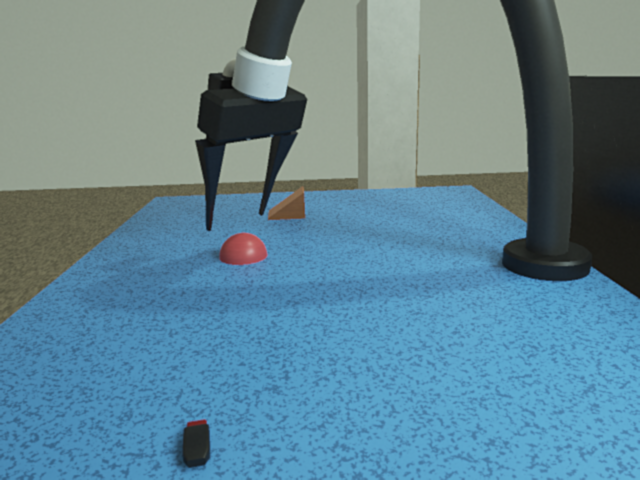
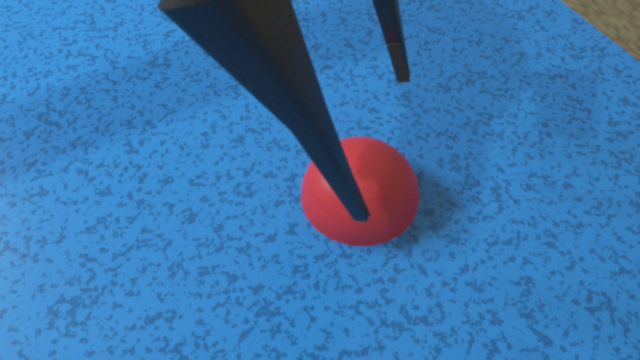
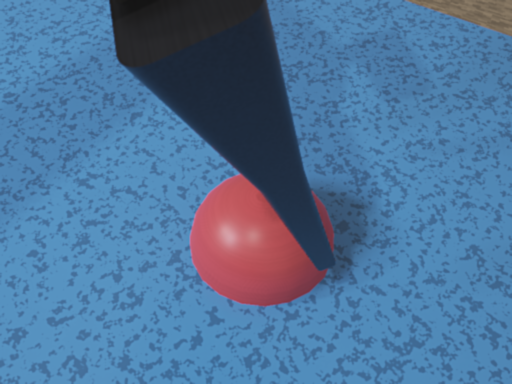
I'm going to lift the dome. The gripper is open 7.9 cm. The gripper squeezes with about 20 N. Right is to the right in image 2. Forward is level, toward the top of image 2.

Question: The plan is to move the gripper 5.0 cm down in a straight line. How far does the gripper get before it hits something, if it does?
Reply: About 4.3 cm
